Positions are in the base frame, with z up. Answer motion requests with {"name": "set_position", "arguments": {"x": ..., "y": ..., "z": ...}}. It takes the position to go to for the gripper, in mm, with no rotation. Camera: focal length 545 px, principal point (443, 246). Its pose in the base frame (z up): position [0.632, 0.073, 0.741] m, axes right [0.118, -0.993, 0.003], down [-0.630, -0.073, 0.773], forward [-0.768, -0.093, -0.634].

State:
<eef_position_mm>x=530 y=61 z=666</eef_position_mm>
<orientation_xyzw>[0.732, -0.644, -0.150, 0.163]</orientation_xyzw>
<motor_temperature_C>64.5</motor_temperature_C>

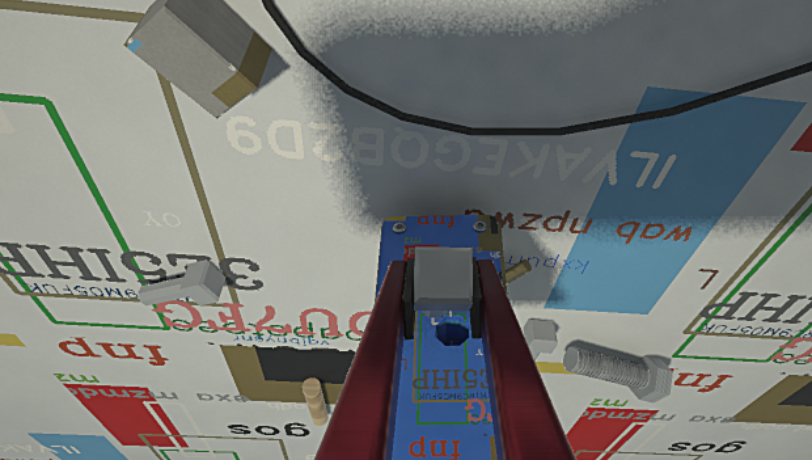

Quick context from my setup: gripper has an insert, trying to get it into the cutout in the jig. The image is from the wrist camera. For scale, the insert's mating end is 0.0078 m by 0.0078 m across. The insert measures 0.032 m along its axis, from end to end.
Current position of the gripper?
x=530 y=61 z=666

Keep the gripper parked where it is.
{"name": "set_position", "arguments": {"x": 530, "y": 61, "z": 666}}

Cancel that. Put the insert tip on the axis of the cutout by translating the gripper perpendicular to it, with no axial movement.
{"name": "set_position", "arguments": {"x": 531, "y": 57, "z": 668}}
